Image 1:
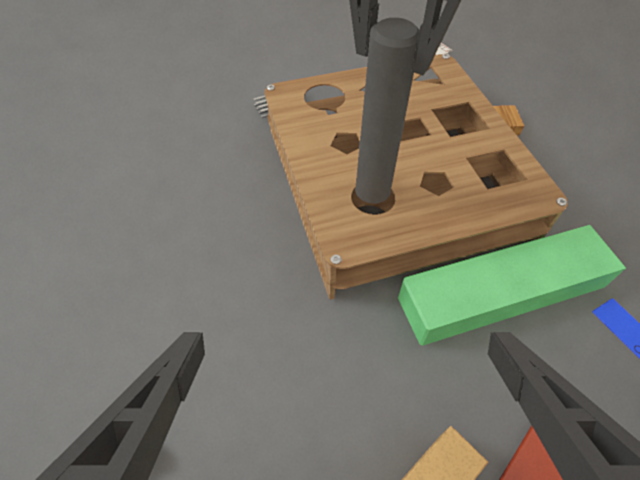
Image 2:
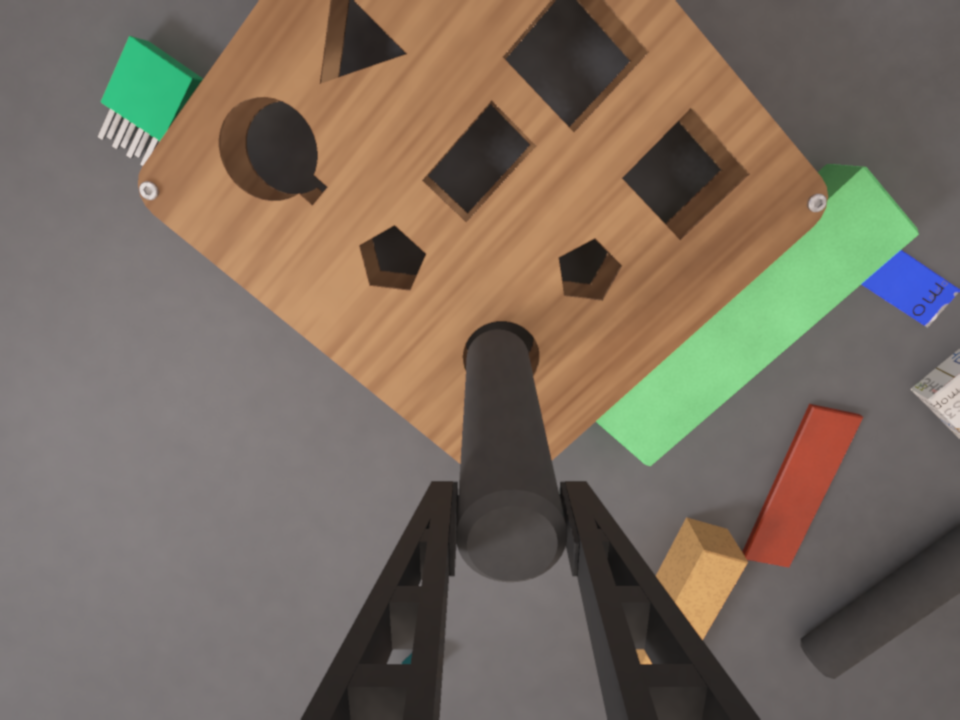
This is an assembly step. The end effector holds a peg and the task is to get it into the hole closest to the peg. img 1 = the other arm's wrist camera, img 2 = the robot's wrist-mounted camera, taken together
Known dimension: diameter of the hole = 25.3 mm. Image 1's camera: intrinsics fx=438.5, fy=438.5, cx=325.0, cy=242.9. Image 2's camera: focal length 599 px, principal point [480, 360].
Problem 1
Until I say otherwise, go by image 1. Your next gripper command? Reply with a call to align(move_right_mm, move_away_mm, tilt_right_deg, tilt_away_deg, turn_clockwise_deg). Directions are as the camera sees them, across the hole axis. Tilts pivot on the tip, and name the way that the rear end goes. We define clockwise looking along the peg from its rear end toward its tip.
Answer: align(0.8, -1.6, 0, 0, 0)

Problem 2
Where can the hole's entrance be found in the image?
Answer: [373, 197]

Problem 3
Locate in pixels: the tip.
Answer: [372, 192]

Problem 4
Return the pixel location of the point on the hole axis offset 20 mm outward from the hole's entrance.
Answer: [376, 172]

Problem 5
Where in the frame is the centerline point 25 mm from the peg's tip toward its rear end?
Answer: [377, 159]

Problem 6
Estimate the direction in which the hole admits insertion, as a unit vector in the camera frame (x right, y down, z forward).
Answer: [-0.01, 0.57, 0.82]

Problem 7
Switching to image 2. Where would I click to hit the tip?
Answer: [497, 356]

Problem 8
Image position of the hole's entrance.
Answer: [501, 357]

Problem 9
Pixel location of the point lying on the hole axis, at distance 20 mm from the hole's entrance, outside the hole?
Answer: [503, 381]

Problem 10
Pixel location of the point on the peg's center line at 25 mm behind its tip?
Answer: [499, 387]

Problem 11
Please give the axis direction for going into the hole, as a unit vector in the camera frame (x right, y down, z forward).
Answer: [0.00, -0.35, 0.94]

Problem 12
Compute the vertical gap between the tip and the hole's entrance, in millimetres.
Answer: 2.6

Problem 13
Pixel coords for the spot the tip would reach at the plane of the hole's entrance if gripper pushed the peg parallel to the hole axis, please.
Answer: [497, 354]

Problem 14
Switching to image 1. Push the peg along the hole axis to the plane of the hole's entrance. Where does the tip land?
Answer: [372, 195]

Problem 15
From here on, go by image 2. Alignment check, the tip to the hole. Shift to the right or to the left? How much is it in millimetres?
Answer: 1.1 mm right

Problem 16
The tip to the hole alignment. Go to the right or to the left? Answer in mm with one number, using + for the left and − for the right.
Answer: -1.1

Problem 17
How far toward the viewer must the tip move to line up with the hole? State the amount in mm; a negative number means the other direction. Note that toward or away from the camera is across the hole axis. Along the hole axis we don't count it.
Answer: -1.3
